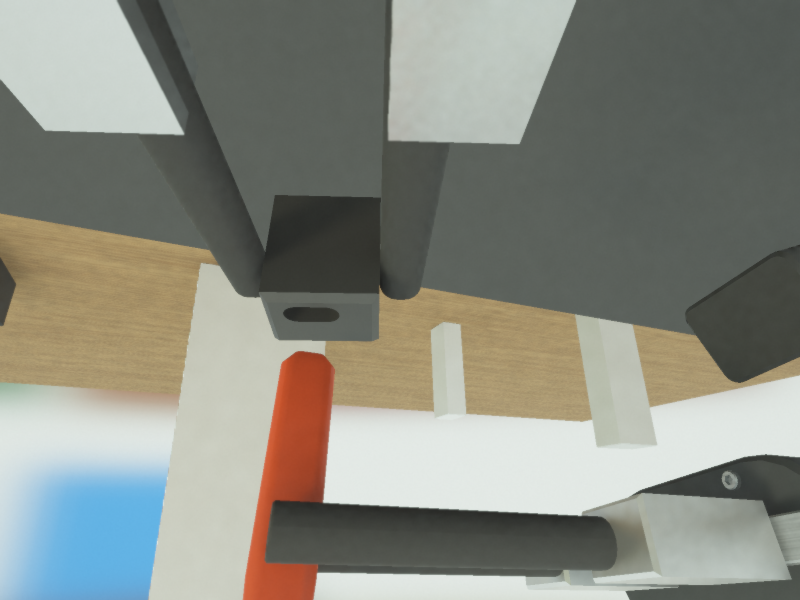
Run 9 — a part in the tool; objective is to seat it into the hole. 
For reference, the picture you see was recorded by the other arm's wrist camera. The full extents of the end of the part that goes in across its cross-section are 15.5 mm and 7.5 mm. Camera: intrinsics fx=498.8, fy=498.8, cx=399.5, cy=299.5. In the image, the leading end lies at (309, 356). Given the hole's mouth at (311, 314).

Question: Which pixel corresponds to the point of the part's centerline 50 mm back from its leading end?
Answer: (286, 538)

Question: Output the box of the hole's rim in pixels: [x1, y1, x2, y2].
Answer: [283, 307, 339, 322]

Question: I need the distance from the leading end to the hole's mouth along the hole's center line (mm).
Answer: 11 mm

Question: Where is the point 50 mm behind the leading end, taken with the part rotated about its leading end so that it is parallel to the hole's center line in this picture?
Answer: (292, 544)

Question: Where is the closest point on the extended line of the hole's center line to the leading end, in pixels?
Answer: (308, 347)

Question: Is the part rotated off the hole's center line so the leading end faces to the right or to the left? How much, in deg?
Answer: Right, 2°

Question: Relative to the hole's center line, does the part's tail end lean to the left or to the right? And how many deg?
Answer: Left, 2°

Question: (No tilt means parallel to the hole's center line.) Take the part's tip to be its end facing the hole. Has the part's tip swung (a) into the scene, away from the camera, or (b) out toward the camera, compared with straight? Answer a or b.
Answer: a

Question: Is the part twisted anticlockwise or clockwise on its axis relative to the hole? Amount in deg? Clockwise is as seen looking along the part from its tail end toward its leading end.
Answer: Clockwise, 13°

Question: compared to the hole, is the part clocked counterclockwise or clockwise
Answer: clockwise

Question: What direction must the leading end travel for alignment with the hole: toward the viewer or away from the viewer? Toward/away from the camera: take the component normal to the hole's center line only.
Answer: Toward

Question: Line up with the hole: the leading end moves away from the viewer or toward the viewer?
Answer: Toward

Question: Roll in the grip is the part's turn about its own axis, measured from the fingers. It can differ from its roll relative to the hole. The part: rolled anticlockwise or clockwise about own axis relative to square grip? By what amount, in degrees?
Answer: 0°

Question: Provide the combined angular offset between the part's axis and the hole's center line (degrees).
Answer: 8°
